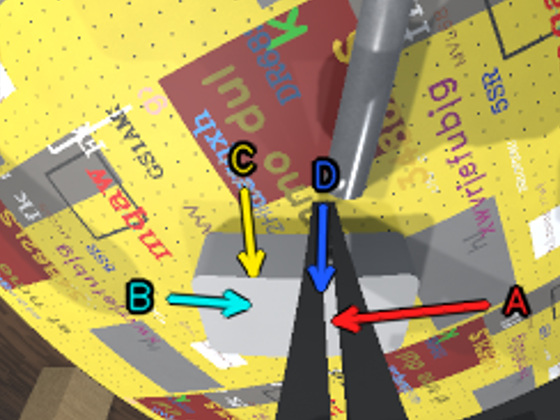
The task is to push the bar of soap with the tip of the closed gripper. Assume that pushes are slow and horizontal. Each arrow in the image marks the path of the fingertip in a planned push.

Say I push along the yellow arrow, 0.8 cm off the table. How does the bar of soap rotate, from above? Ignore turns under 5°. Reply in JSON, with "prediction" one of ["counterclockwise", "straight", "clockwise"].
{"prediction": "counterclockwise"}

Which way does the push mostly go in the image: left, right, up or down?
down

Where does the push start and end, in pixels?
From [244, 191] to [253, 272]
